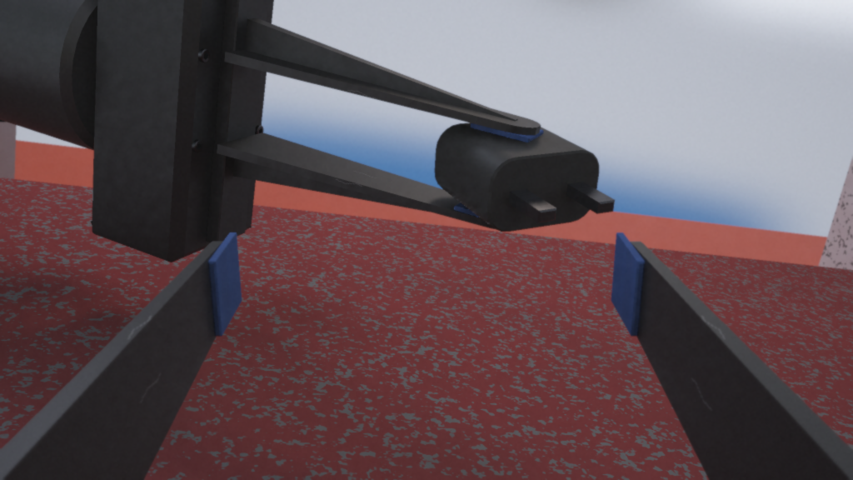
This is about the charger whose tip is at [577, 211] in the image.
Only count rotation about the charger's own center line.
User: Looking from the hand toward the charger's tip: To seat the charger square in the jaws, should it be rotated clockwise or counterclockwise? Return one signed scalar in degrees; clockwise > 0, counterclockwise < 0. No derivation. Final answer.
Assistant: -8
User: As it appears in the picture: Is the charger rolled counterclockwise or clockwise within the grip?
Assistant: Counterclockwise
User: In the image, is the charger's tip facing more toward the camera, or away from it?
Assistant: Toward
